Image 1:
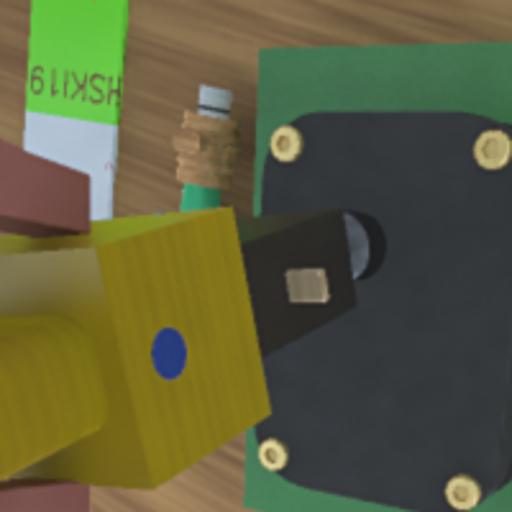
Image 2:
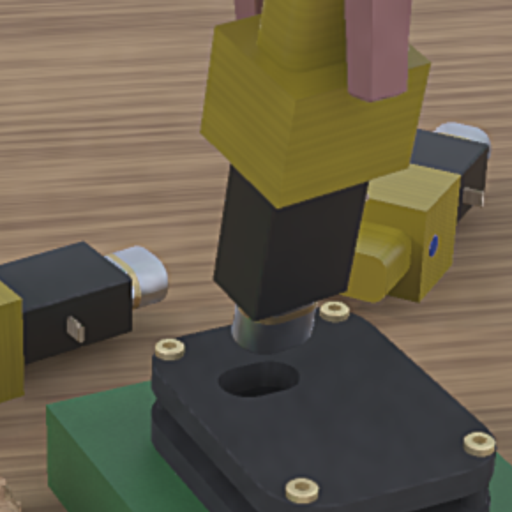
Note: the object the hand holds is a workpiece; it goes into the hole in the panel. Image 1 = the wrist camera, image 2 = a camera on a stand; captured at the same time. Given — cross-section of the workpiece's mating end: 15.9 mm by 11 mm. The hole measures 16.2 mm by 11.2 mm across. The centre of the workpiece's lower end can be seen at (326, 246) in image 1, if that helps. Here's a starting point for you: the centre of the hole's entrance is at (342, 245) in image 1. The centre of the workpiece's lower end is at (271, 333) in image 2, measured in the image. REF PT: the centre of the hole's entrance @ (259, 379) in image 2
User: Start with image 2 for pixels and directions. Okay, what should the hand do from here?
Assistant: Tilt the workpiece's rear end 6° left and 10° farther from the camera, pivoting on its tip. Turn it 8° clockwise, as seen from its rear end. Move the workpiece 1.9 mm left and 1.0 mm closer to the camera. Then push it straight in.
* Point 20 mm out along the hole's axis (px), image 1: (277, 245)
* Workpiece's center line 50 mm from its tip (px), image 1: (110, 336)
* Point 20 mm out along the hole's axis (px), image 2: (263, 286)
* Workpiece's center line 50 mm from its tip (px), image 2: (310, 111)
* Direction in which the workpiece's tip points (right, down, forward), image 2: [-0.11, 0.74, 0.67]
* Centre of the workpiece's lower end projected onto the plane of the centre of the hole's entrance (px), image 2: (269, 376)
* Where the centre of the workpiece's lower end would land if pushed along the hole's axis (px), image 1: (354, 246)
